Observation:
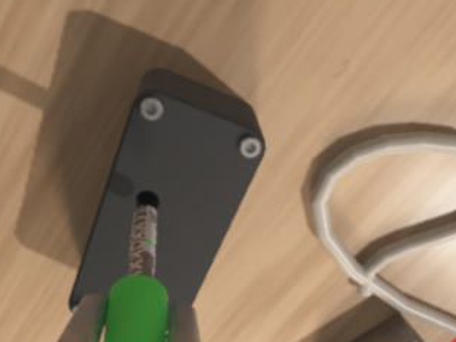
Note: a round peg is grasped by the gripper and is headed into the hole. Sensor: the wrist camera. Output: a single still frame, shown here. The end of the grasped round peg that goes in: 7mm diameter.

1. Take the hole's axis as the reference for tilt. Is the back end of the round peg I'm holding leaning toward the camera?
No.

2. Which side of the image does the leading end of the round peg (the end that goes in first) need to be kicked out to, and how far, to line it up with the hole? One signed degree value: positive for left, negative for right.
-2.4°

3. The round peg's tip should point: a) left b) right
b
